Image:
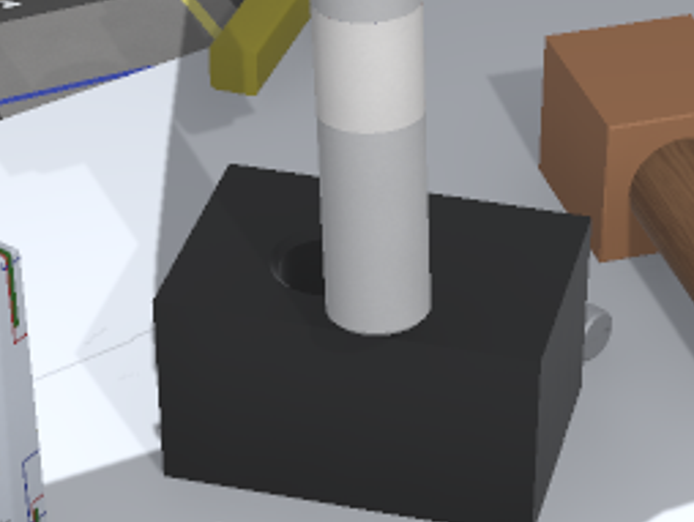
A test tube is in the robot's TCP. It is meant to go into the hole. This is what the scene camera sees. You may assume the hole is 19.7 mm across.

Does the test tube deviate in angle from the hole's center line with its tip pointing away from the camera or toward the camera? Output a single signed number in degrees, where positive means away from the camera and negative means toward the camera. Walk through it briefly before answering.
If it were straight, the test tube would be seen about 54° from end-on
It's seen about 60° from end-on
Its top leans 60 - 54 = 6° away from the camera, so its tip points toward the camera
Final answer: -6
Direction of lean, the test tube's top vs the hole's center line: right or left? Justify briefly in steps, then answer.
Tip at (378, 311)
50 mm back along its center line: (368, 57)
If it were straight, that would be at (378, 70)
The difference has a component of 9.9 px left
At about 5.9 px/mm, that's 9.9 / 5.9 = 1.7 mm
Its top leans asin(1.7 / 50) = 2° that way, so its tip points right
Final answer: Left
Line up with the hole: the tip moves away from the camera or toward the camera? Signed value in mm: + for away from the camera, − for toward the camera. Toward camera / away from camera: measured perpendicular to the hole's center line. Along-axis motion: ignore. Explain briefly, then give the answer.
Tip at (378, 311), hole at (329, 260)
Gap along the axis ≈ 7.0 mm
Pushed straight in, it lands at (378, 342)
Its miss has a component of 81.5 px toward the camera
Scale that way ≈ 3.13 px/mm
Offset = 81.5 / 3.13 = 26.0 mm
Final answer: +26.0
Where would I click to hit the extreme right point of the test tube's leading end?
(425, 309)
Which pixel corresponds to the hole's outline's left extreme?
(277, 260)
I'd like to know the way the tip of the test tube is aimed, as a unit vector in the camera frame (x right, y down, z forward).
[0.01, 0.83, 0.56]
